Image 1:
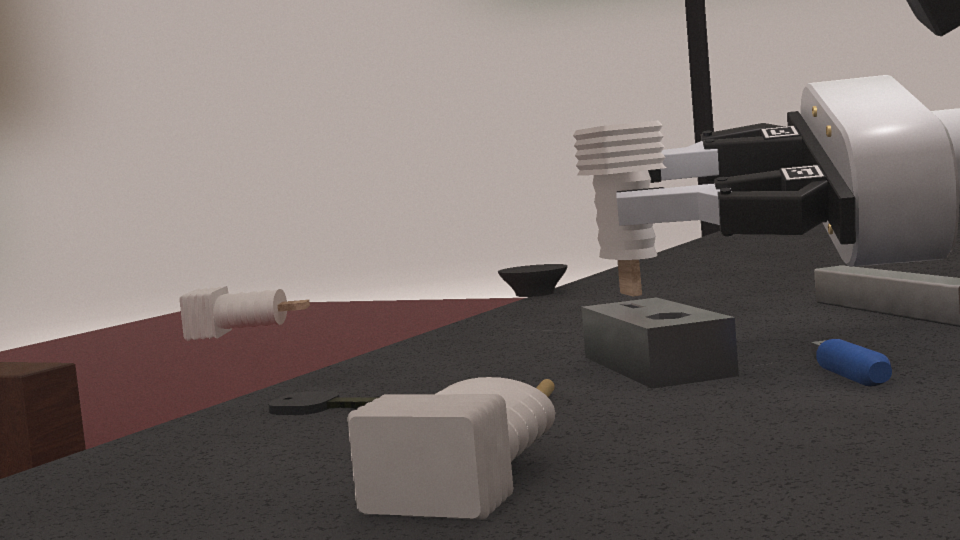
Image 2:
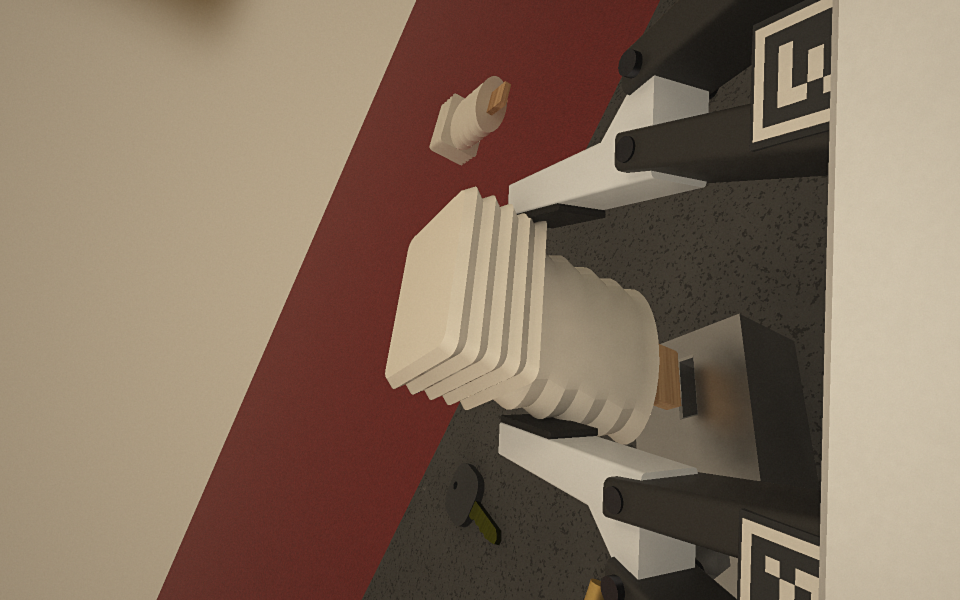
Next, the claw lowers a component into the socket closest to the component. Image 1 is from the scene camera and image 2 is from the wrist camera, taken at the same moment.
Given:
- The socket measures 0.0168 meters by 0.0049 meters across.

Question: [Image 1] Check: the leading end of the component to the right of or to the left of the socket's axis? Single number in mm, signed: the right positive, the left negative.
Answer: -0.1
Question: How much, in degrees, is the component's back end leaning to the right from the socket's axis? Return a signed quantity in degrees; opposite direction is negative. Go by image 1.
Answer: -1
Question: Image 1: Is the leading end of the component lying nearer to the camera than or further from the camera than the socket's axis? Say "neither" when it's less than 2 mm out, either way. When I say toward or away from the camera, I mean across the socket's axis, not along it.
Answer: neither
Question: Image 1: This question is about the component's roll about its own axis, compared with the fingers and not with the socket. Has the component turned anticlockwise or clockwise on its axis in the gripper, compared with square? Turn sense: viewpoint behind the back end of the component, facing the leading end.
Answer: Anticlockwise
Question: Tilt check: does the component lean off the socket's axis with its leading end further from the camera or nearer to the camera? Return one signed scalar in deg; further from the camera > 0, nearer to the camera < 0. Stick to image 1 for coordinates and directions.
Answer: 0
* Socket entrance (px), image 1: [632, 305]
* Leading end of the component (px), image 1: [631, 294]
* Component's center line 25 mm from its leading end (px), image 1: [626, 241]
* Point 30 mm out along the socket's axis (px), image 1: [627, 241]
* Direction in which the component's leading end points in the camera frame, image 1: [0.10, 0.99, 0.09]
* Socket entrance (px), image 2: [686, 386]
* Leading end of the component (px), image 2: [673, 380]
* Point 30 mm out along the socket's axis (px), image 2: [608, 355]
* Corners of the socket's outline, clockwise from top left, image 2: [677, 361], [691, 356], [696, 413], [681, 417]
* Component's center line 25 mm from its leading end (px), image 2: [606, 355]
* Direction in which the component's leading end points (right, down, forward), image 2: [0.84, 0.33, 0.43]
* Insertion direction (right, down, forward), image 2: [0.83, 0.33, 0.44]
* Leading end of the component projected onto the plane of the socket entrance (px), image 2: [686, 386]
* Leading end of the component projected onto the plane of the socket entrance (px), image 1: [631, 305]
